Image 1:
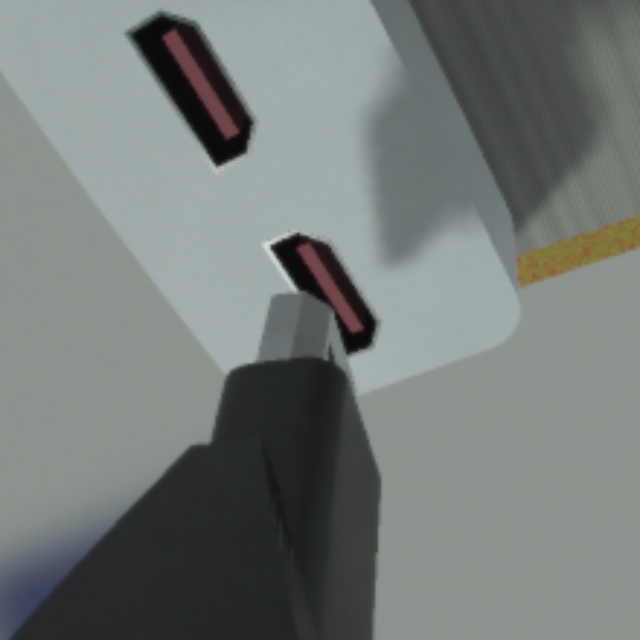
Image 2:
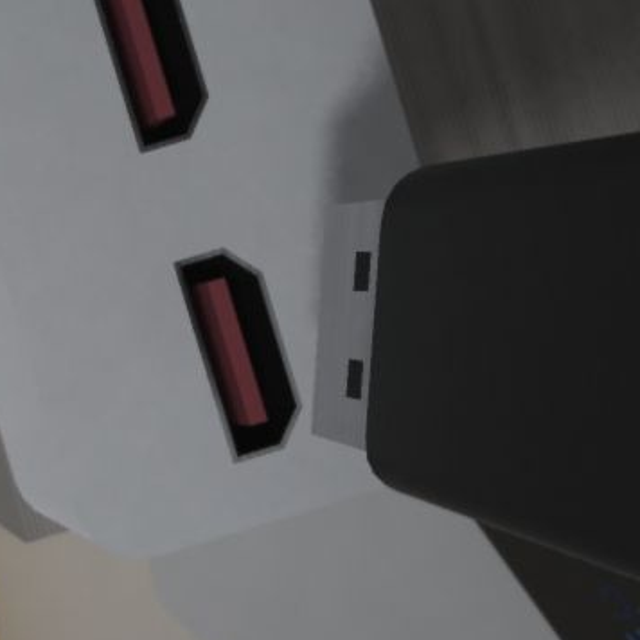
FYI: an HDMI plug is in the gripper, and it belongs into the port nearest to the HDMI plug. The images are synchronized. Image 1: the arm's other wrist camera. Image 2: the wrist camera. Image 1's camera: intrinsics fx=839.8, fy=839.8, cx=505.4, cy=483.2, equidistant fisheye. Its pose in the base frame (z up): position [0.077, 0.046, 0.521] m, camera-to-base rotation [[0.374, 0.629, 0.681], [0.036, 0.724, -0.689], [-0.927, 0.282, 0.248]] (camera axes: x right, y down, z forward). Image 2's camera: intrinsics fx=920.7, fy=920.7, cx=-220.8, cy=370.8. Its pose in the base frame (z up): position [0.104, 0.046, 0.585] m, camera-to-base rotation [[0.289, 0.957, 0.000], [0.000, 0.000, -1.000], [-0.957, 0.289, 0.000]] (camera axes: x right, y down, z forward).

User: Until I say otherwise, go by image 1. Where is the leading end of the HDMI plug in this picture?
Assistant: x=319, y=351
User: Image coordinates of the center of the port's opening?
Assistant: x=329, y=293
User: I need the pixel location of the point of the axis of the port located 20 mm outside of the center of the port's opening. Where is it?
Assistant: x=299, y=433
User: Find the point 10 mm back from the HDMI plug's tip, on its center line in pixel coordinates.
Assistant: x=306, y=441
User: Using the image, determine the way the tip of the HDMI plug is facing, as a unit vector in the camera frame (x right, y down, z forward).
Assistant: [-0.04, -0.80, 0.60]
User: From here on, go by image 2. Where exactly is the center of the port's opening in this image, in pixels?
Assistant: x=242, y=351
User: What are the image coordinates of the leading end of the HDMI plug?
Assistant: x=352, y=321
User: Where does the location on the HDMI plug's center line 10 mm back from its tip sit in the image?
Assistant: x=472, y=332
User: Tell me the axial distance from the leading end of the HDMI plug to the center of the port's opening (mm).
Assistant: 12
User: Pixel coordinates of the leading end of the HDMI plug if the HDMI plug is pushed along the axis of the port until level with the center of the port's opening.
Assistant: x=255, y=329
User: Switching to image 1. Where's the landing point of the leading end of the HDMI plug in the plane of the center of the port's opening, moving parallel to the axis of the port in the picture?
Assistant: x=335, y=279
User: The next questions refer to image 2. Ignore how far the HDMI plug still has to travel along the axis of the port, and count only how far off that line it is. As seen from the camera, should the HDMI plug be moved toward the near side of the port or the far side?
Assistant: near
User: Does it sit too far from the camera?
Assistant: Yes.
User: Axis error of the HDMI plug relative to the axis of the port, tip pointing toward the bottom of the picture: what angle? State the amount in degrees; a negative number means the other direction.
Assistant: -6.4
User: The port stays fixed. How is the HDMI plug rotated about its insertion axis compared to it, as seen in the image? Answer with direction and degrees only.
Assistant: clockwise 16.8 degrees
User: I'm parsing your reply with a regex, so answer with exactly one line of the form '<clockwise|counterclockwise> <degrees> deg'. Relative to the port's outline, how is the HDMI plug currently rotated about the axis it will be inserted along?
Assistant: clockwise 16.8 deg
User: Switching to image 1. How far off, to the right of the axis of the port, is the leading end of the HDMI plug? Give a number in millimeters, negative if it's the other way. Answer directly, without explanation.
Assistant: 0
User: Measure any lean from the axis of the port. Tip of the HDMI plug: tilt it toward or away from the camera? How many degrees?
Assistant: Away, 6.0°
